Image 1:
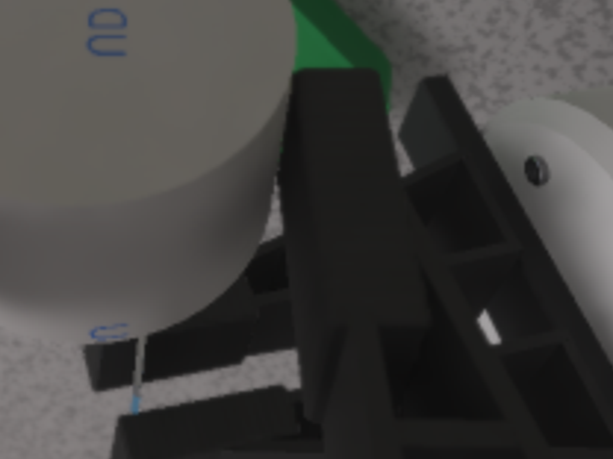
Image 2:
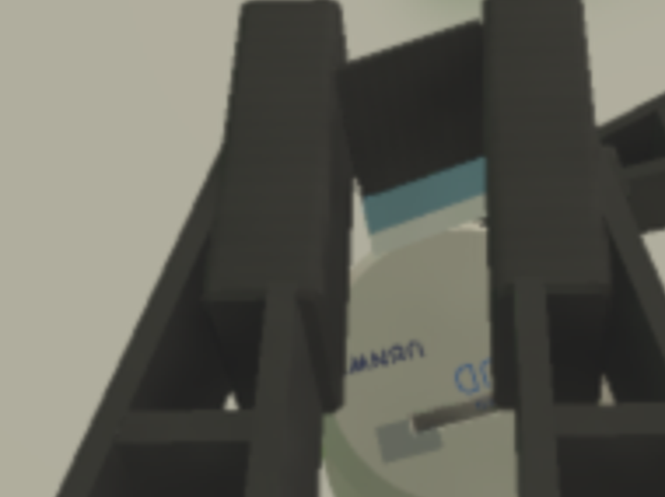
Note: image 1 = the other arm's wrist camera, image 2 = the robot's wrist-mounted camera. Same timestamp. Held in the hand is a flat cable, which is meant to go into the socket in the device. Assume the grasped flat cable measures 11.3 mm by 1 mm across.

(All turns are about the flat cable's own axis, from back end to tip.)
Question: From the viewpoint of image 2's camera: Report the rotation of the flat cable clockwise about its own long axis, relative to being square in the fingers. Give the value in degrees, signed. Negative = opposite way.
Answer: -20
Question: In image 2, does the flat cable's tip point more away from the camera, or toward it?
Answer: Away
